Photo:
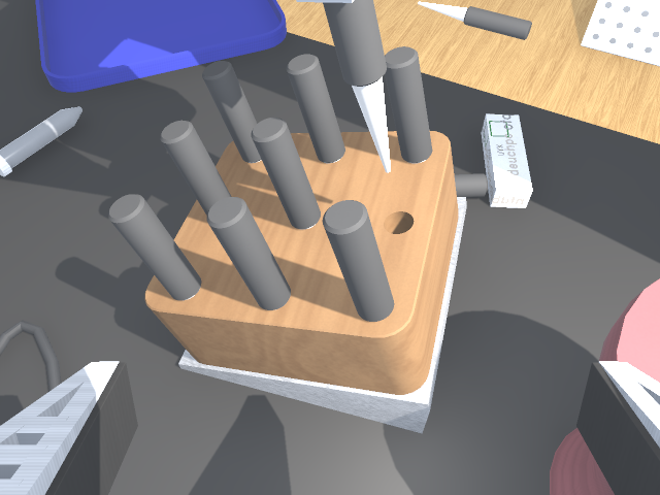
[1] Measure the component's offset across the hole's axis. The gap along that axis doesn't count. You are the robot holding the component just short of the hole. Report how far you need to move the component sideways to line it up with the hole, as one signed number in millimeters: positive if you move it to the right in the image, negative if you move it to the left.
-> -0.7 mm
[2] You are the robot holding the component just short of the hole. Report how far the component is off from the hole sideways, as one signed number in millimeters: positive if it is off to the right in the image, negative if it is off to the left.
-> +0.7 mm
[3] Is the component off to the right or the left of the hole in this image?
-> The right
